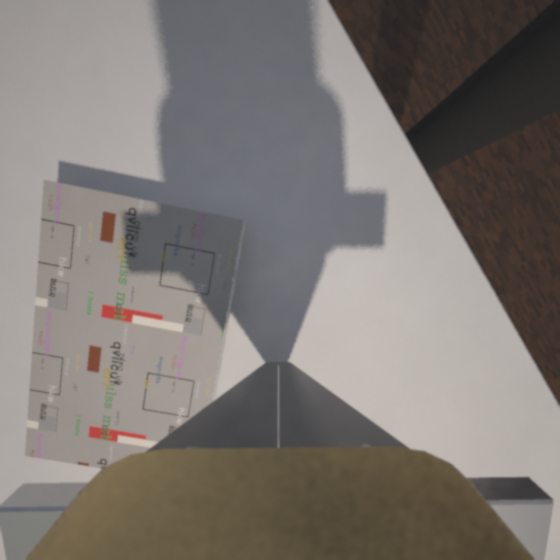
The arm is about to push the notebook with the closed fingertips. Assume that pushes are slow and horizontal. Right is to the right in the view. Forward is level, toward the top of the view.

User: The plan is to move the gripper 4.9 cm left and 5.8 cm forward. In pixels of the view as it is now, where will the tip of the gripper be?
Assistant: (173, 254)

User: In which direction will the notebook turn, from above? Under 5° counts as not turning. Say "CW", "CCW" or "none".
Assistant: CCW

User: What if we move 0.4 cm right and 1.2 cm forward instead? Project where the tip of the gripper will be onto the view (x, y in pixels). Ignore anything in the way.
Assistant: (285, 349)

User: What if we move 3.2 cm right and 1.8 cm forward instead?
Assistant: (343, 336)
